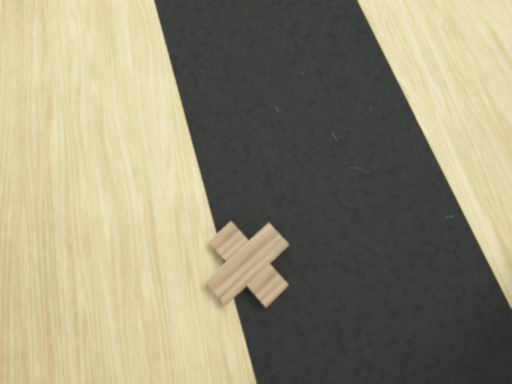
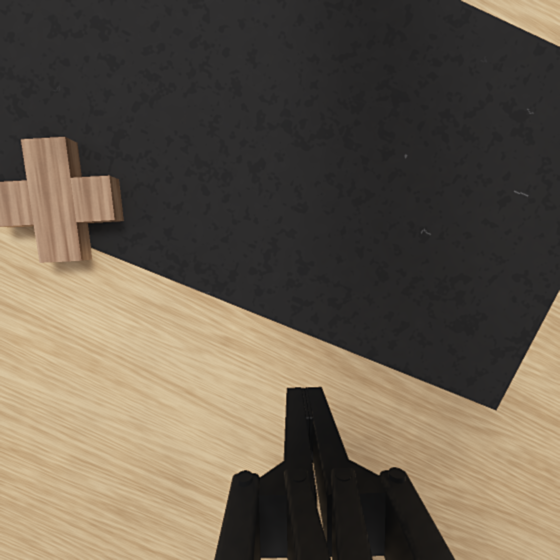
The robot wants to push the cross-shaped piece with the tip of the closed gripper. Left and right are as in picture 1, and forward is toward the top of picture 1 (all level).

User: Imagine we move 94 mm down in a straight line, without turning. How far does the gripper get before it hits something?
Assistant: About 81 mm
